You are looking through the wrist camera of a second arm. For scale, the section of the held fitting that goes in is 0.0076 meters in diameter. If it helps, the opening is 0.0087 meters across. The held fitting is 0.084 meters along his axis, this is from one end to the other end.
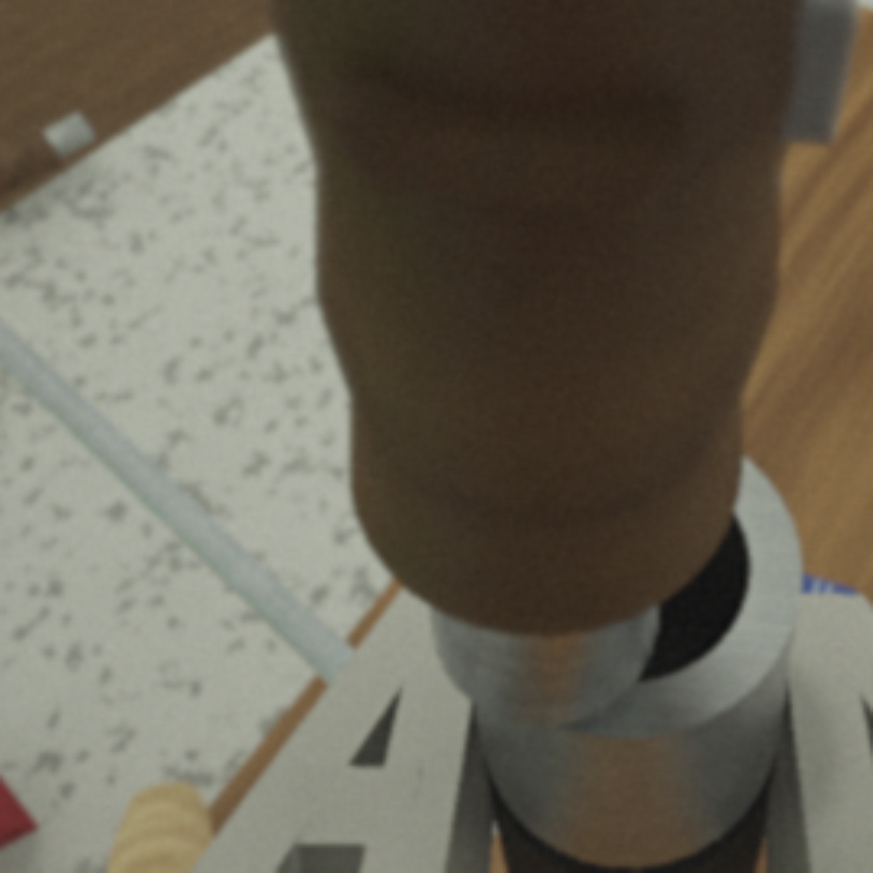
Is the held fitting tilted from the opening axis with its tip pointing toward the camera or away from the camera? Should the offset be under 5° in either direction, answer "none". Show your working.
If it were straight, the held fitting would be seen about 28° from end-on
It's seen about 27° from end-on
Its rear end leans 28 - 27 = 1° toward the camera, so its tip points away from the camera
Answer: none
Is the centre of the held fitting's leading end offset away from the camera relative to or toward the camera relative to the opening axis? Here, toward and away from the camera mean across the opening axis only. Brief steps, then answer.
Tip at (545, 616), opening at (628, 561)
Gap along the axis ≈ 0.4 mm
Pushed straight in, it lands at (546, 621)
Its miss has a component of 53.9 px toward the camera
Scale that way ≈ 27.02 px/mm
Offset = 53.9 / 27.02 = 2.0 mm
Answer: Toward
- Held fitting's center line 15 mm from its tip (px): (549, 336)
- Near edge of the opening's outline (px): (637, 682)
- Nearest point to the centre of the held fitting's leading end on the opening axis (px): (628, 555)
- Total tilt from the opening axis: 3°
